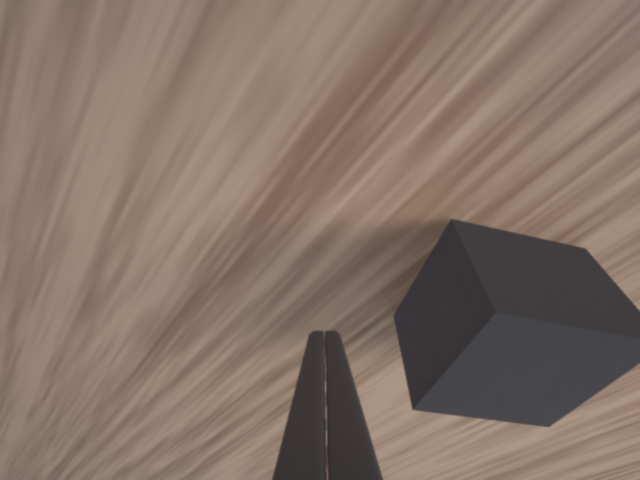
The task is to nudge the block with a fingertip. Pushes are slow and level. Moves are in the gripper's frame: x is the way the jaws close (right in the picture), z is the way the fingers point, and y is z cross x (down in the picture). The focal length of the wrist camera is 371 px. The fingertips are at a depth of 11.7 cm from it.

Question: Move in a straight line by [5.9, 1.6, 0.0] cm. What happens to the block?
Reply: It slides along with almost no turn.
